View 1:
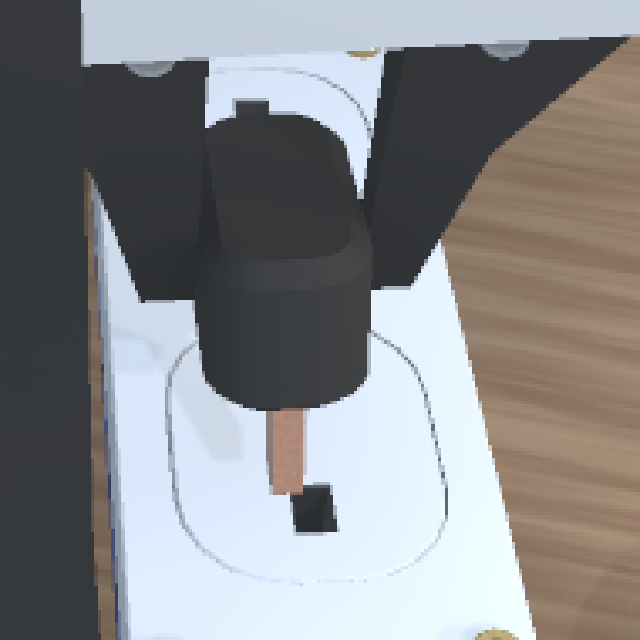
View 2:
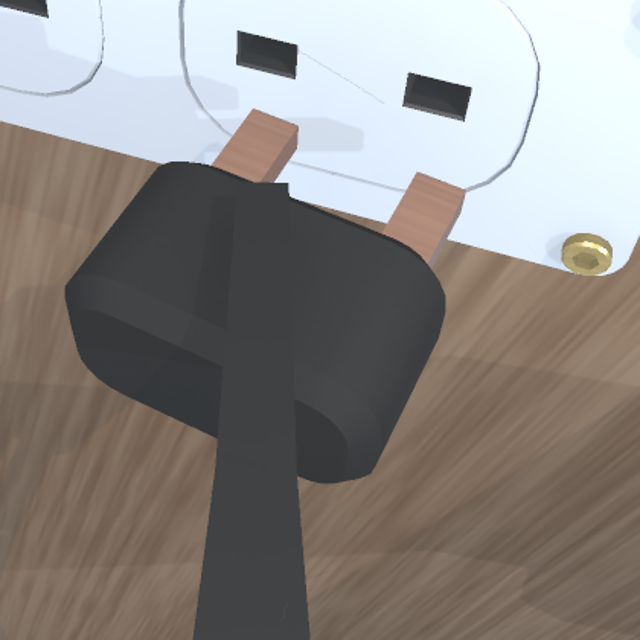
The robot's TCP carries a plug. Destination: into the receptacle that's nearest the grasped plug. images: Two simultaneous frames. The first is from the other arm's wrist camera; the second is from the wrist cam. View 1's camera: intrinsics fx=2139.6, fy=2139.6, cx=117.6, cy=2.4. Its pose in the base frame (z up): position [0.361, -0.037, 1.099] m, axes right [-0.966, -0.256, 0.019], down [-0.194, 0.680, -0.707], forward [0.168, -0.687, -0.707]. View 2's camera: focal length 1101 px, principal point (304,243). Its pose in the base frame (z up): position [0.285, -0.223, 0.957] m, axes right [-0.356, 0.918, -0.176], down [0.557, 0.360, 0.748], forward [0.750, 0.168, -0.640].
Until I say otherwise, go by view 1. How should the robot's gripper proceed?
Swing the plug's back end 4° right and 8° closer to the camera, pivoting on its leading end. Shift the plug 4.0 mm right and 4.5 mm farther from the camera. Then slide it straight in.
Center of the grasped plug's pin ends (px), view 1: (275,422)
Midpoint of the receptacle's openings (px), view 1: (303,443)
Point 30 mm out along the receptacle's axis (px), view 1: (319,287)
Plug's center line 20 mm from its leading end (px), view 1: (275,300)
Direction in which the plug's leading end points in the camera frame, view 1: [0.03, 0.87, 0.49]
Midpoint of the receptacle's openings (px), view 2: (350,76)
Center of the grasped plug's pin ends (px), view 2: (357,157)
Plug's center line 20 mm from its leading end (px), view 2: (284,273)
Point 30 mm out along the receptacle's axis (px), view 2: (277,251)
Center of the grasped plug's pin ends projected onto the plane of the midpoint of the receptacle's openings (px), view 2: (374,111)
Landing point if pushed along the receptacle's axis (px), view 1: (271,465)
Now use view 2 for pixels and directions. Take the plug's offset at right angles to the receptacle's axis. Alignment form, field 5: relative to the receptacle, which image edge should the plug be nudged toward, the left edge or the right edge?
Left edge
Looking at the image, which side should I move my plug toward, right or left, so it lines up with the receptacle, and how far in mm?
Left, 4.5 mm
